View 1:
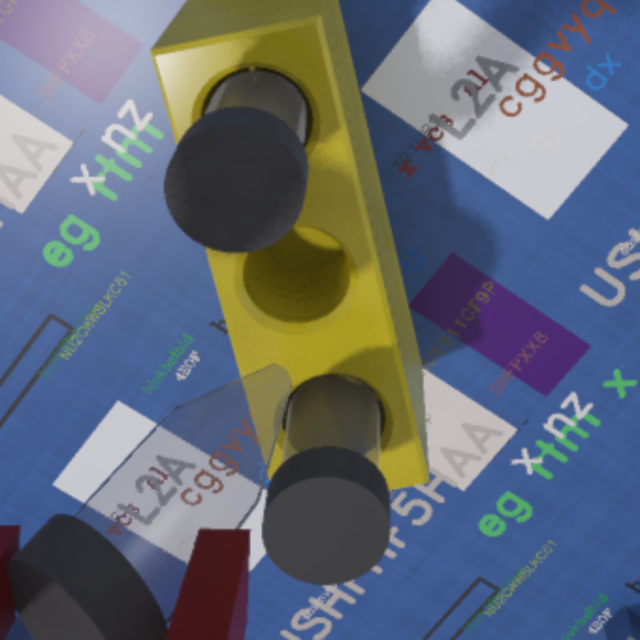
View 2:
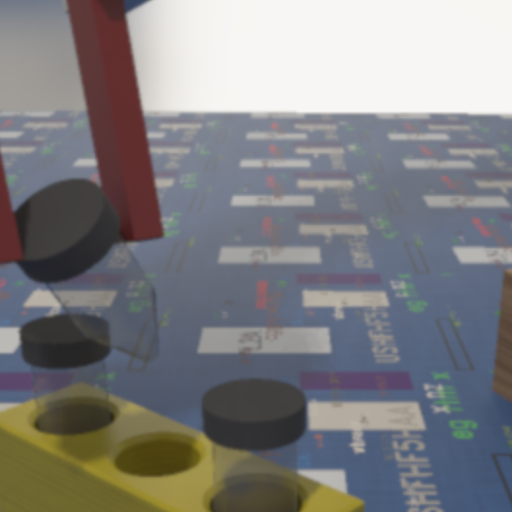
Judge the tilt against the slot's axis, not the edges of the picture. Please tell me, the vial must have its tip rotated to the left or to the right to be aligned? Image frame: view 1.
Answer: To the left.
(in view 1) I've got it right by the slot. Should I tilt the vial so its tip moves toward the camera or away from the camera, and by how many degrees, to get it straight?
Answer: Tip away from the camera, 16°
